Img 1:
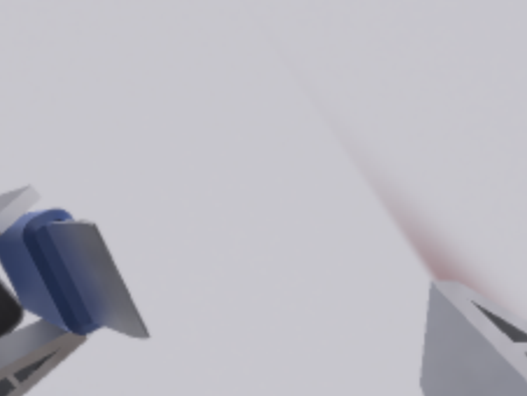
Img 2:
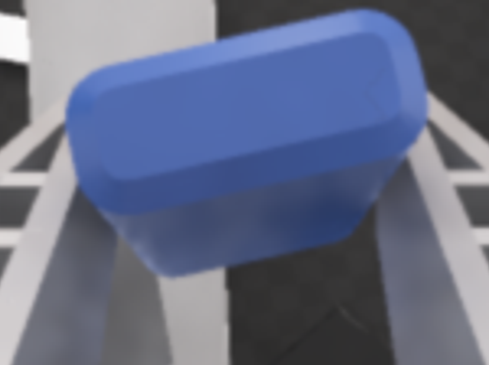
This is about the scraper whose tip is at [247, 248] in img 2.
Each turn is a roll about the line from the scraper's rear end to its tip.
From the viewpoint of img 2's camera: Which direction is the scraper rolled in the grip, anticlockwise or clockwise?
Anticlockwise
